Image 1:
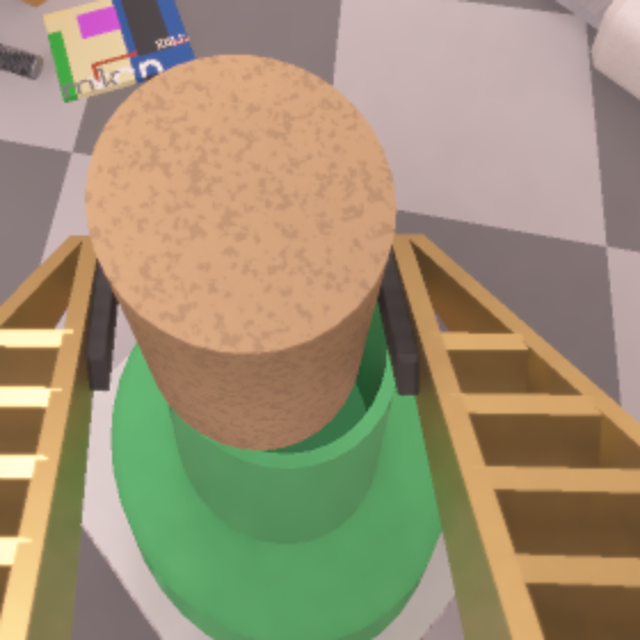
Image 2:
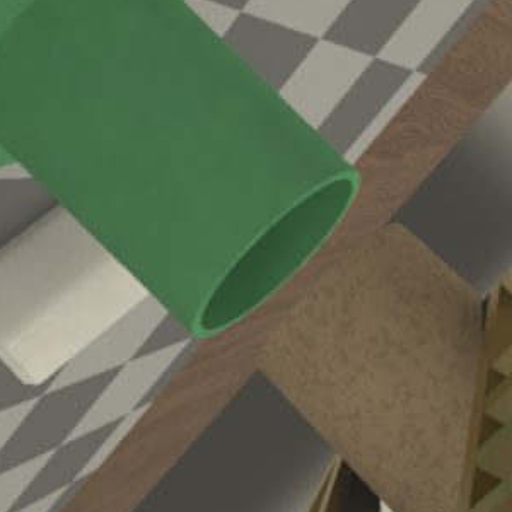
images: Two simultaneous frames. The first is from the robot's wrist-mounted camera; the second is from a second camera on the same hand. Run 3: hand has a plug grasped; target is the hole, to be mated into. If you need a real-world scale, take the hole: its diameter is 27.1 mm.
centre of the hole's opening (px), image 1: (274,330)
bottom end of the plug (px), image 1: (250,327)
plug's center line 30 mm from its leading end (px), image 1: (239,218)
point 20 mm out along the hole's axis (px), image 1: (274,263)
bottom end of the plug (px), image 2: (331,296)
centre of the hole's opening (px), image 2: (279,256)
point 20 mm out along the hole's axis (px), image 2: (387,363)
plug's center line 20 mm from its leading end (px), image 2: (444,407)
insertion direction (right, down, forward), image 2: [-0.71, -0.70, 0.02]
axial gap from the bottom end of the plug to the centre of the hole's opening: 9.3 mm
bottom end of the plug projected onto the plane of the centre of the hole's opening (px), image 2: (279,245)
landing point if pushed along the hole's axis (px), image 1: (251,355)

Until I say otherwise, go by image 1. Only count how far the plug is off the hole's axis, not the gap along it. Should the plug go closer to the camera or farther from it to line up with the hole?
Farther

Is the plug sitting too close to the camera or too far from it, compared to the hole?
Too close

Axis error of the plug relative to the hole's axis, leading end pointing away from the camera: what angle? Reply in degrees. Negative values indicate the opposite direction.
1.3

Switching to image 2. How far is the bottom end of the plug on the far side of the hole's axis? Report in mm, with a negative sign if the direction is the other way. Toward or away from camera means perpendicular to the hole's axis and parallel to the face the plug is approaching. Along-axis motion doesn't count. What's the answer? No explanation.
-4.1
